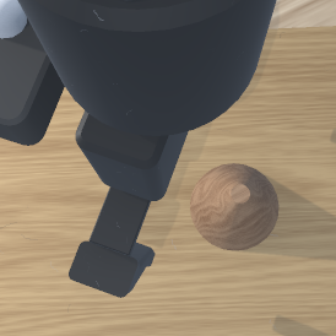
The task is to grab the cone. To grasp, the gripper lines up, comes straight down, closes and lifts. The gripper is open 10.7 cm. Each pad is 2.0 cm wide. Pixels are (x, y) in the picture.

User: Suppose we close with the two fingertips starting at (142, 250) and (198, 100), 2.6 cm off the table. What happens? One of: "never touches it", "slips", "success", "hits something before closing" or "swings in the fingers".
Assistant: never touches it
